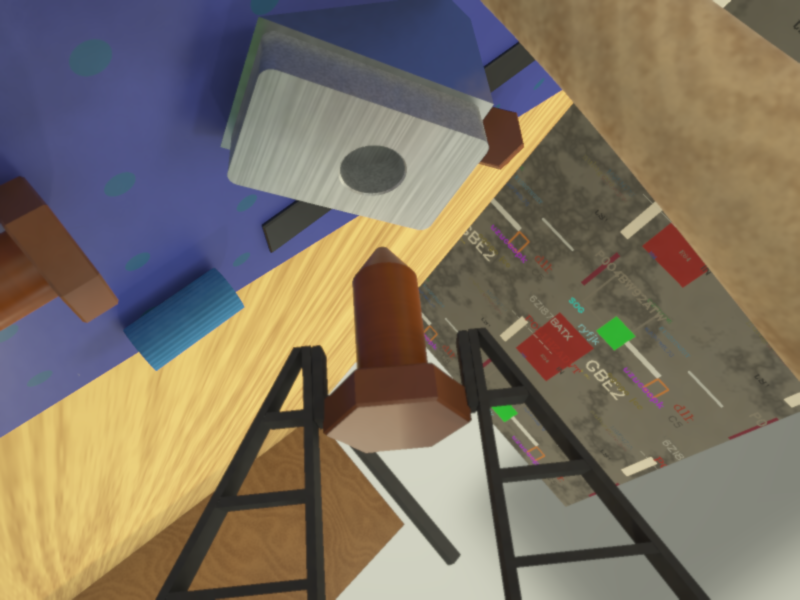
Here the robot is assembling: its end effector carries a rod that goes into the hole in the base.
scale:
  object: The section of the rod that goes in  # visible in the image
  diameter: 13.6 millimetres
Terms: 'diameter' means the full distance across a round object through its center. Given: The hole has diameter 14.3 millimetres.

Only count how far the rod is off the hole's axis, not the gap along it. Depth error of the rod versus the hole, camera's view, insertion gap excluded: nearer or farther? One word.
farther
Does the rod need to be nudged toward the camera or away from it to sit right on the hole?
Toward it
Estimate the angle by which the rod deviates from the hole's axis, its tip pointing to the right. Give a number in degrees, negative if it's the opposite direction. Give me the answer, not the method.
0
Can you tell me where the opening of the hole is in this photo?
(372, 171)
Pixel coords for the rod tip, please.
(382, 251)
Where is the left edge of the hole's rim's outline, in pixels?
(340, 174)
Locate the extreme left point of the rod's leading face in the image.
(374, 251)
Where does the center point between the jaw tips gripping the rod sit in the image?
(390, 342)
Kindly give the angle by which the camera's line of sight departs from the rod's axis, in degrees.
52°
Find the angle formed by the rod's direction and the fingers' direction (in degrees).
8°
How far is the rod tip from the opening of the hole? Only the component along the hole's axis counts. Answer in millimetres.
16.2 mm
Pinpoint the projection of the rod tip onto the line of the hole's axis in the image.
(377, 228)
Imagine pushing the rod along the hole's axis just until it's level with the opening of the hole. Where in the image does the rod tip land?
(376, 195)
